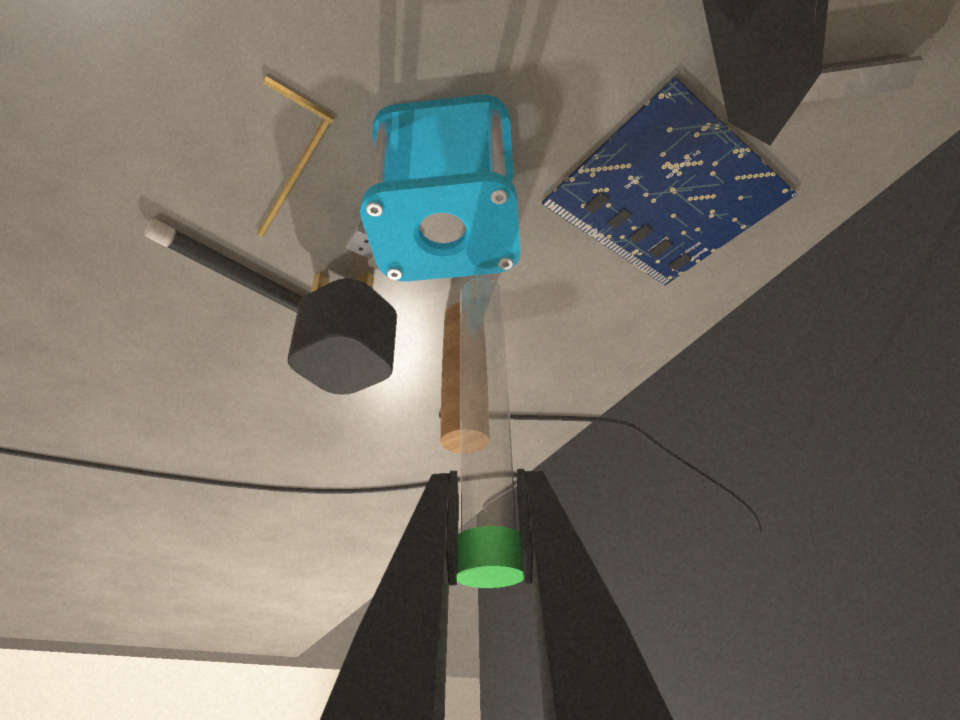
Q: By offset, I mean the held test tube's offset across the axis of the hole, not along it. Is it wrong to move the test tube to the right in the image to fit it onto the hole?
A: Yes
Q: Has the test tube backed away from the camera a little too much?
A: Yes
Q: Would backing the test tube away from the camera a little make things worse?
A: Yes
